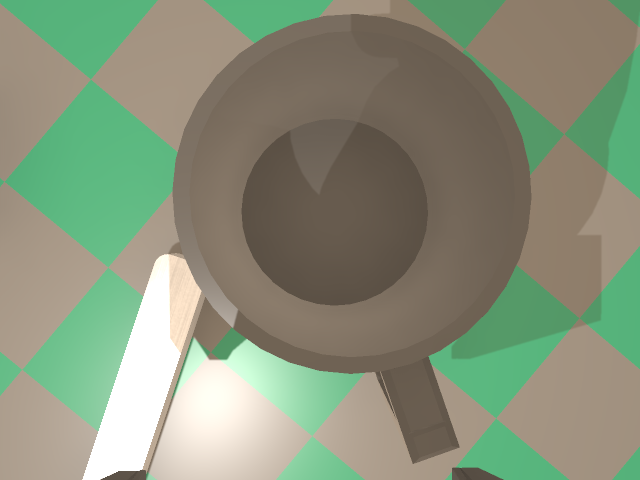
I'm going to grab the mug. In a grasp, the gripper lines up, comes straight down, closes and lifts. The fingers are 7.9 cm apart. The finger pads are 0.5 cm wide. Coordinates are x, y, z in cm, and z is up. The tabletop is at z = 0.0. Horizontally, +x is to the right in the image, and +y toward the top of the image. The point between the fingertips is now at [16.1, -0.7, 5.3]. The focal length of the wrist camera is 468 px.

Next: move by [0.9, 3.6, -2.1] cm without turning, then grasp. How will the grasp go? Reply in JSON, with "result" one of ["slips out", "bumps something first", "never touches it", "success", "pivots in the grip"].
{"result": "success"}

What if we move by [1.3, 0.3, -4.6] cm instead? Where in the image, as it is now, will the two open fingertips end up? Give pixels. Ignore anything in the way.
[229, 402] and [450, 400]

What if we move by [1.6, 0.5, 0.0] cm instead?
[208, 459] and [512, 457]
